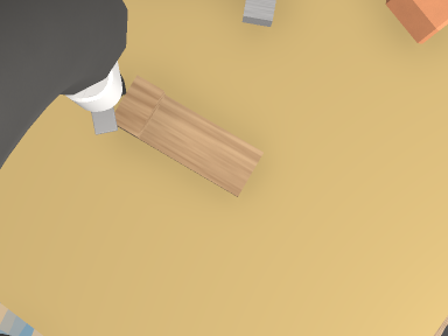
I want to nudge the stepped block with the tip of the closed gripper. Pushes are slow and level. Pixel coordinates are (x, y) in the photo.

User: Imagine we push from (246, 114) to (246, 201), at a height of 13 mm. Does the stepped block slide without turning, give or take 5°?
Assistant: No
